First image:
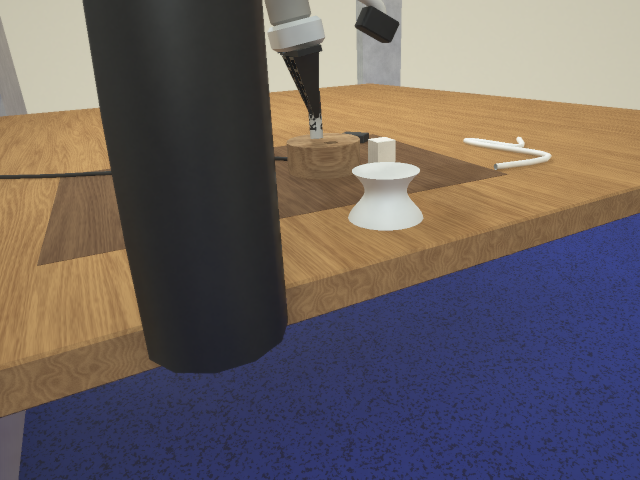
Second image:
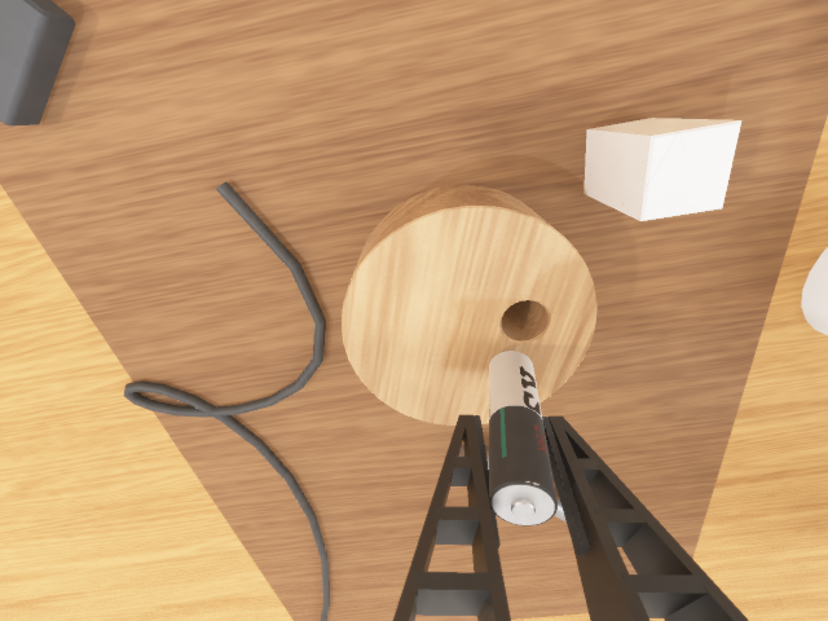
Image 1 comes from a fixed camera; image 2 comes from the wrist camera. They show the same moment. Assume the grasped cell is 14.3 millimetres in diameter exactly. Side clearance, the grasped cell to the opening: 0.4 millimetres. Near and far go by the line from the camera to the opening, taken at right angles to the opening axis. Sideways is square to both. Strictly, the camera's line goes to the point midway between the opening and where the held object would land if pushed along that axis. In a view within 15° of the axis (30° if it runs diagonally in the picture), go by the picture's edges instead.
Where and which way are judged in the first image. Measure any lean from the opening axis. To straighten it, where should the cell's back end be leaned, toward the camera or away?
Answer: It should be leaned toward the camera.
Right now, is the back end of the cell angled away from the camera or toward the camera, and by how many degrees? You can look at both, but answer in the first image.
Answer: Away from the camera, 9.9 degrees
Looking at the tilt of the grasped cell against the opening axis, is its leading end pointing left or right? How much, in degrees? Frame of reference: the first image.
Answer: right, 1.6°
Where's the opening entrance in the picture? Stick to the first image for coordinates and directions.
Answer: (331, 142)
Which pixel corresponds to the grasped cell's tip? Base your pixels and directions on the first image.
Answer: (316, 138)
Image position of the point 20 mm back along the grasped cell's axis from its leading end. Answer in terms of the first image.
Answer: (315, 120)
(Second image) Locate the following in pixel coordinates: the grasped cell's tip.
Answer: (510, 368)
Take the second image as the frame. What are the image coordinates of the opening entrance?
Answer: (525, 322)
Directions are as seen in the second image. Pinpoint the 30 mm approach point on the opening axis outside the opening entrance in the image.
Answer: (556, 381)
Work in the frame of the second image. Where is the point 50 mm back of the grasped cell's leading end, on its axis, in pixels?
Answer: (522, 505)
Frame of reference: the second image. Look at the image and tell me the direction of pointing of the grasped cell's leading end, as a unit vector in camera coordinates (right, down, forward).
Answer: [0.18, -0.45, 0.88]
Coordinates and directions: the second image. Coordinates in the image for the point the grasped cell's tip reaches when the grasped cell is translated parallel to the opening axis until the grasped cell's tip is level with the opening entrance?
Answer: (507, 360)
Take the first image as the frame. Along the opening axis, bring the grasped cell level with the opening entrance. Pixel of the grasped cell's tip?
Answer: (317, 142)
